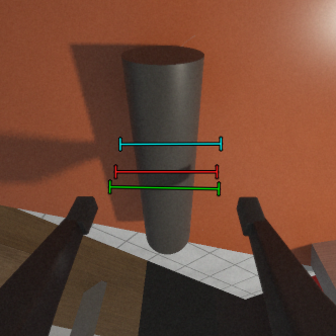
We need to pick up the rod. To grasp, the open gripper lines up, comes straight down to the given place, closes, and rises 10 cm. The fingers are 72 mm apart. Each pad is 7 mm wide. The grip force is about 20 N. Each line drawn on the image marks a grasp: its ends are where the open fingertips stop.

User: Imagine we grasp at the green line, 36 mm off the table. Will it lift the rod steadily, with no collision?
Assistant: No
